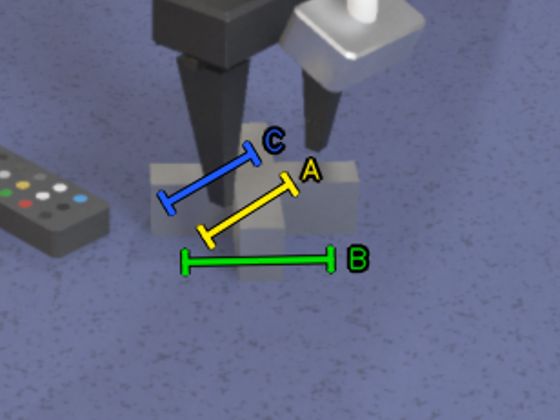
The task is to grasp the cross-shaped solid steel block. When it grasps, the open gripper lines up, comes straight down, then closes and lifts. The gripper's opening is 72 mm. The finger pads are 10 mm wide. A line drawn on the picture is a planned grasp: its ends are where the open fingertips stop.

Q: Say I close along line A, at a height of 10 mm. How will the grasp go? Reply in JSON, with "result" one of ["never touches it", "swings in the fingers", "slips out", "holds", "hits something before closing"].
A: {"result": "holds"}
